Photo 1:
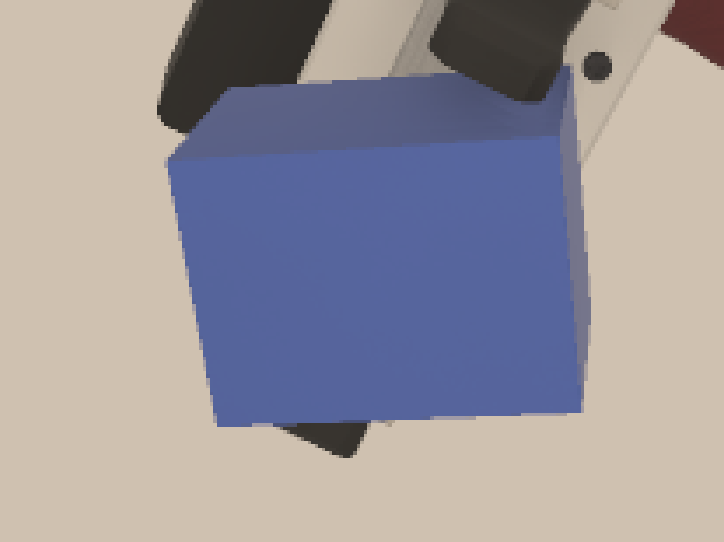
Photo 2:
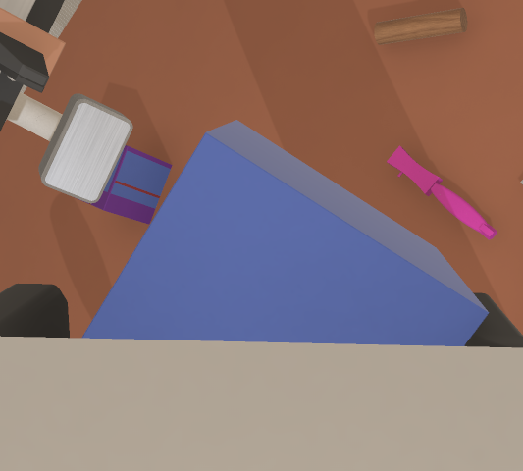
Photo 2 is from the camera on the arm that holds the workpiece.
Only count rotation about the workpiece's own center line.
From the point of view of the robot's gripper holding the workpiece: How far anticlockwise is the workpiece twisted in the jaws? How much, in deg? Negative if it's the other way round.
-32
